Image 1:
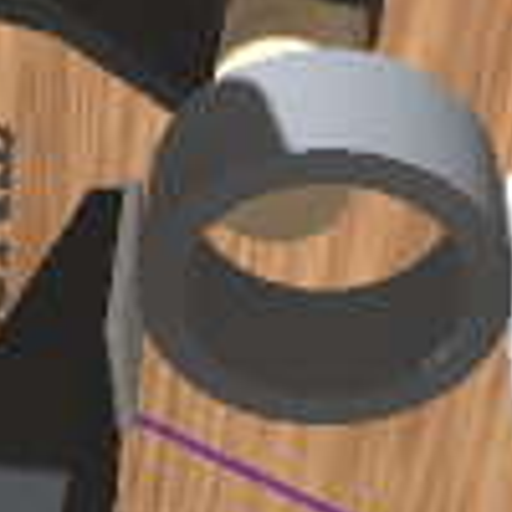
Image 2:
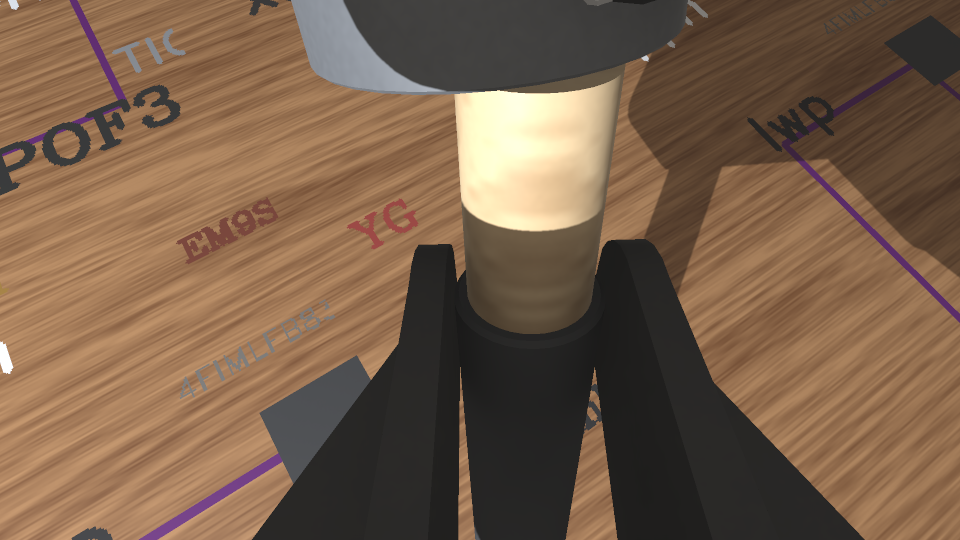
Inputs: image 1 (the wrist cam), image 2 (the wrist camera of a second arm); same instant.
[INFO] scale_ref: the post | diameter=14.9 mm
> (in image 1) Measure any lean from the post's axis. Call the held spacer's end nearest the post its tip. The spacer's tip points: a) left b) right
a
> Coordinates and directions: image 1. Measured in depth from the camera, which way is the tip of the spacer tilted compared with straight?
Away from the camera
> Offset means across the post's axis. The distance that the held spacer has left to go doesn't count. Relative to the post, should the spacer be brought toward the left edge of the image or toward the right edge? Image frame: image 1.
It should be brought toward the left edge.
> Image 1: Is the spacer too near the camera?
Yes
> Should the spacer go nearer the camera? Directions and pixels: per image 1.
No
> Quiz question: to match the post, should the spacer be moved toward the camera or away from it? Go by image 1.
Away from it
